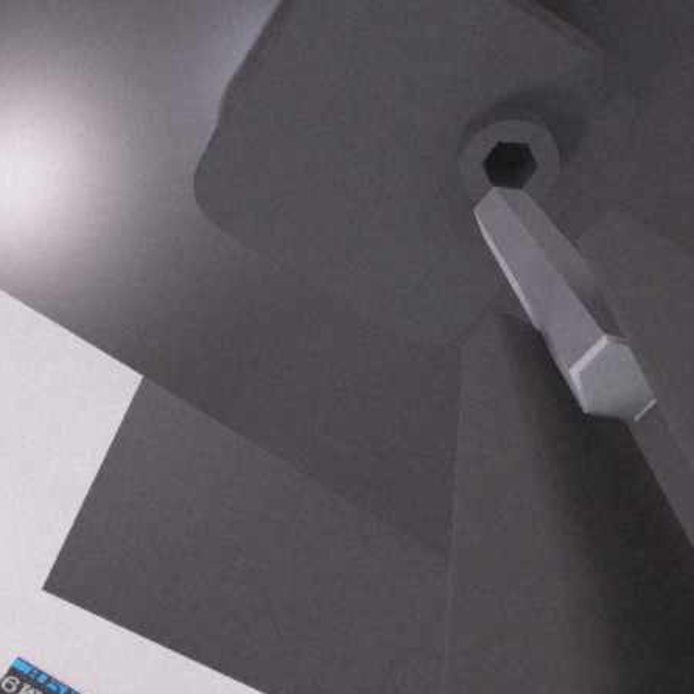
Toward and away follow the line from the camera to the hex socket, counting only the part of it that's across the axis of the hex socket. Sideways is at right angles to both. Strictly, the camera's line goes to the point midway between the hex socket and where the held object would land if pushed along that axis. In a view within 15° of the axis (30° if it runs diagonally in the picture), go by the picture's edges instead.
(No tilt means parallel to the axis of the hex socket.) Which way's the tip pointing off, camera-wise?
Away from the camera.
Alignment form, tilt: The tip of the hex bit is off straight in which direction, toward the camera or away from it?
The tip is off straight by 6° away from the camera.
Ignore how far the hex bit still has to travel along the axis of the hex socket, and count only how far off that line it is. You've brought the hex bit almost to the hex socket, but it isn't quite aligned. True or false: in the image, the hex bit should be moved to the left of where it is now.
False
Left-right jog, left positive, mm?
-3.3 mm
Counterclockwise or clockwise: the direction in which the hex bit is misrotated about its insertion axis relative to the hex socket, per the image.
clockwise
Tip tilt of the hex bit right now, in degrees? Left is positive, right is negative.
+5°
